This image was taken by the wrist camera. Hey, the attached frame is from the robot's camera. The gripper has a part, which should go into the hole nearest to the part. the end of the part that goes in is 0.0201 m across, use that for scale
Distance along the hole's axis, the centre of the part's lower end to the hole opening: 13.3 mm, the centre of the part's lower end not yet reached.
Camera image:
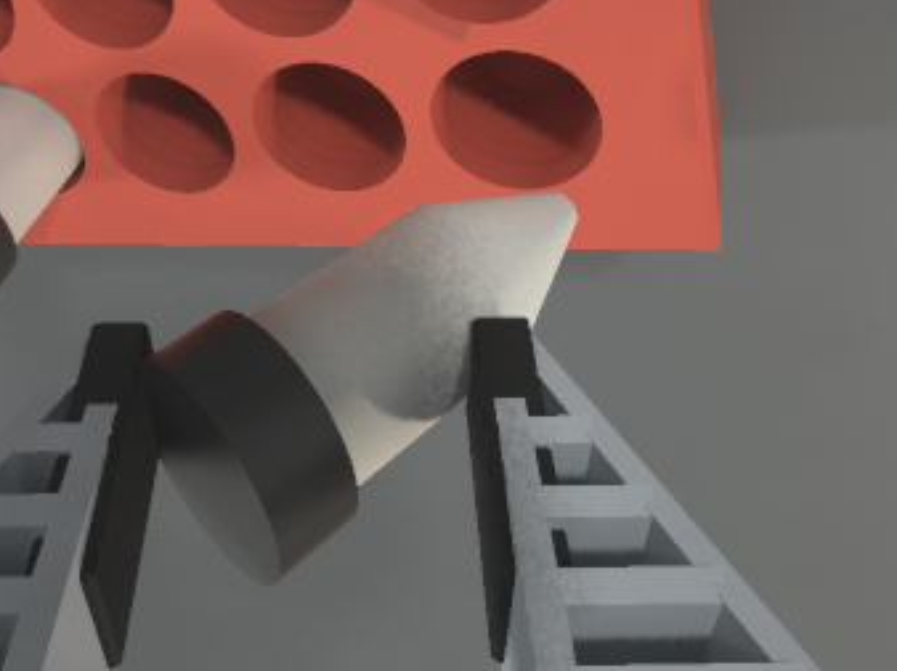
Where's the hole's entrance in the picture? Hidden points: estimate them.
[514, 123]
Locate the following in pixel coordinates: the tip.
[561, 209]
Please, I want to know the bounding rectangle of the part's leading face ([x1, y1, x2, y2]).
[545, 191, 577, 227]
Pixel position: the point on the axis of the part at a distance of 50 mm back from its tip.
[236, 447]
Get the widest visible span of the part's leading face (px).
41 px
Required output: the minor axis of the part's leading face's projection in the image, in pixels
25 px
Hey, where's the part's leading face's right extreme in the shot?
[577, 220]
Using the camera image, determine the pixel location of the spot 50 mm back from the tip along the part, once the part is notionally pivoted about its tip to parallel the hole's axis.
[491, 596]
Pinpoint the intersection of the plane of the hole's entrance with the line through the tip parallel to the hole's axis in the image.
[573, 143]
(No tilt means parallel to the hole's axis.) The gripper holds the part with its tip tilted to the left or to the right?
The tip is tilted to the right.
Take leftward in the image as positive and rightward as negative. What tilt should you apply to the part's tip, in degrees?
32°
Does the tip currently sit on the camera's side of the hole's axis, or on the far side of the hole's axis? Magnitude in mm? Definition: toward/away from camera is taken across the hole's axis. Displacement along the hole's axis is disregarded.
far side, 1.2 mm
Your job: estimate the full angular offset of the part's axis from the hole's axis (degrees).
32°
